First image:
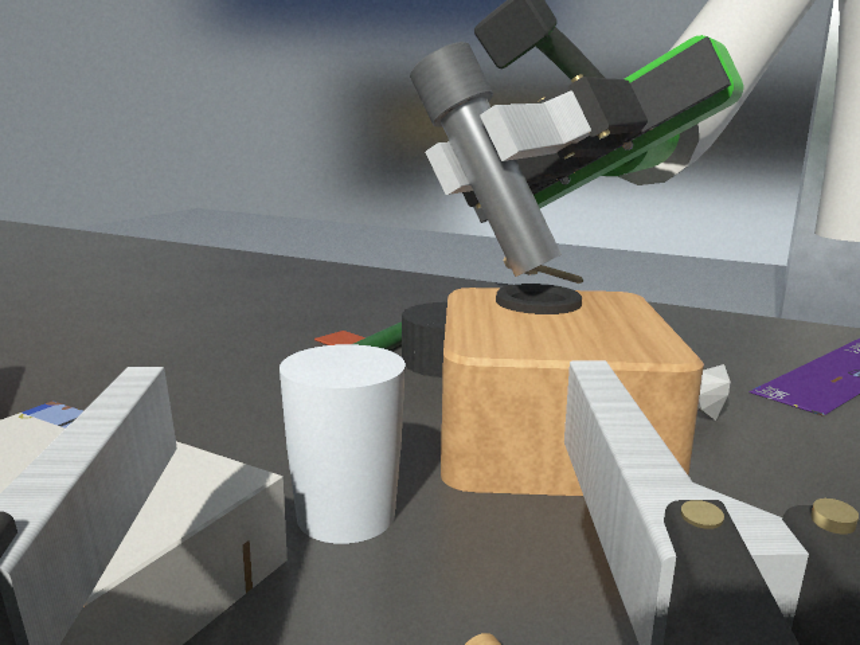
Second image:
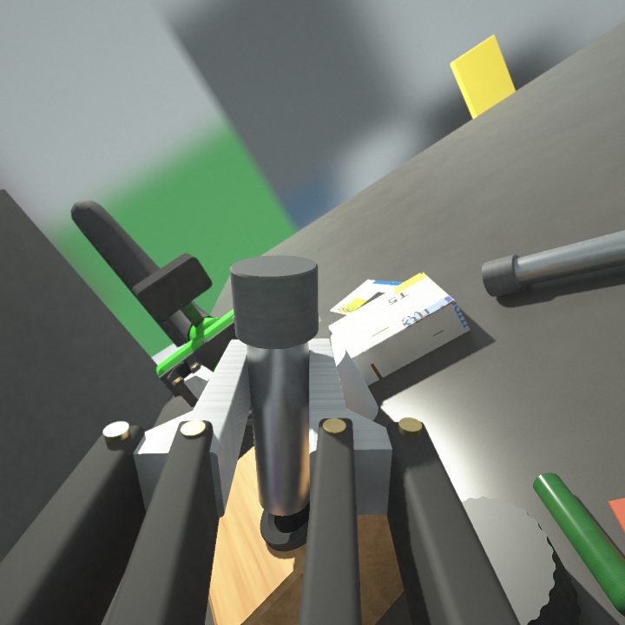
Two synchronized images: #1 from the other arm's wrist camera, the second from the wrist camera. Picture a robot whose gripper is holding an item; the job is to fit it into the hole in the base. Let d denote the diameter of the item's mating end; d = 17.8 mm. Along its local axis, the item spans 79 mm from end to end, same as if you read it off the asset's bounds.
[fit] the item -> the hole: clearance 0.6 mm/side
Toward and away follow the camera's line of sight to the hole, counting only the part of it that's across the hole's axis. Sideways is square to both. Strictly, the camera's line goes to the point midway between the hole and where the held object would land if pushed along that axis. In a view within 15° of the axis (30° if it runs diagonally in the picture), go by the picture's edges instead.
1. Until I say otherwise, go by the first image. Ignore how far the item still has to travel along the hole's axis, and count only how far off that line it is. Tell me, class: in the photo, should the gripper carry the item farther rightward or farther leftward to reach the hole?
It should carry it farther rightward.
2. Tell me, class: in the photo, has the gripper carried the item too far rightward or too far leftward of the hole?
It has carried it too far leftward.
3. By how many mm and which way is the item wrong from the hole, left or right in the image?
0.7 mm left
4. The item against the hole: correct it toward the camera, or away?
toward the camera
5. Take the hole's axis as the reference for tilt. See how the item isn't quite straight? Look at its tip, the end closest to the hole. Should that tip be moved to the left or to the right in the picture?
Left
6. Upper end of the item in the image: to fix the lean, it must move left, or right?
right
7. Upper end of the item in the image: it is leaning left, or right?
left
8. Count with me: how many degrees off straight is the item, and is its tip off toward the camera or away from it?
12.4 degrees, toward the camera.
